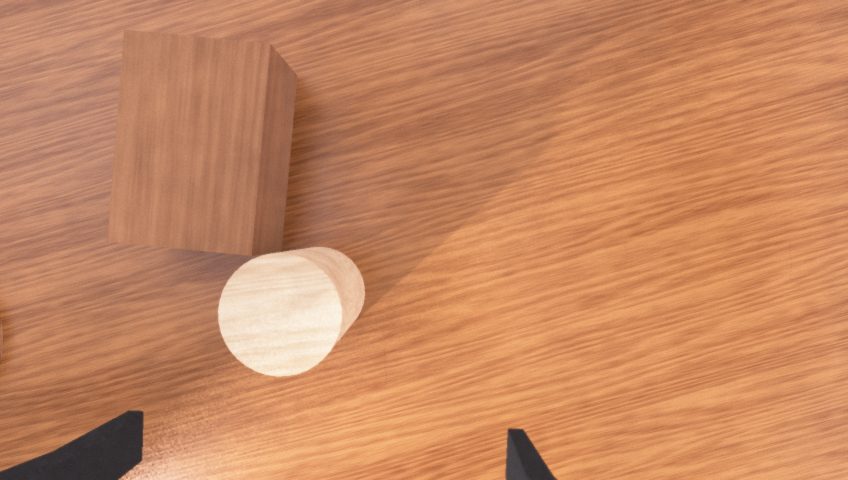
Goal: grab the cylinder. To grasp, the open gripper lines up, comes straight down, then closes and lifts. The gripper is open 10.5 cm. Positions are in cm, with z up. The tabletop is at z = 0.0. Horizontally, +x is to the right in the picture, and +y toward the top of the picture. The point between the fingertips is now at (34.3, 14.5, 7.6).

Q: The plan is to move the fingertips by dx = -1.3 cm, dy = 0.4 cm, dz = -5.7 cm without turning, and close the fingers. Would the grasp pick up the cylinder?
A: No.

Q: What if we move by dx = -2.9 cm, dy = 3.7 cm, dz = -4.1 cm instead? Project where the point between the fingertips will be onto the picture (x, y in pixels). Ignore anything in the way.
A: (275, 294)

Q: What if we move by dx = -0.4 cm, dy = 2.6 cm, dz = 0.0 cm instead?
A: (309, 356)

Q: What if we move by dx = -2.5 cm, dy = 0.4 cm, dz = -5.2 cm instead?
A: (296, 369)

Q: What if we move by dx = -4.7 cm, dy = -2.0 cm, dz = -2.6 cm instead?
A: (212, 459)
